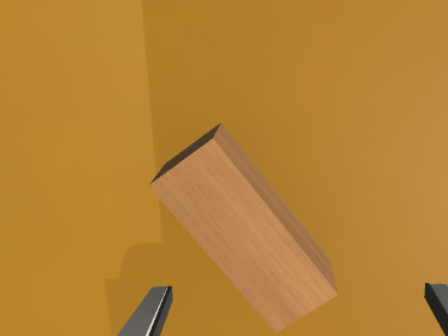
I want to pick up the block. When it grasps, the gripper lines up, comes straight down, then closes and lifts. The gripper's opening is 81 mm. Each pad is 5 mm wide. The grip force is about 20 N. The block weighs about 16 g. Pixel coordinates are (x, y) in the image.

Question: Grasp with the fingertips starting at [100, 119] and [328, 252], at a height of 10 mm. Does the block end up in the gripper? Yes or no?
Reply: No
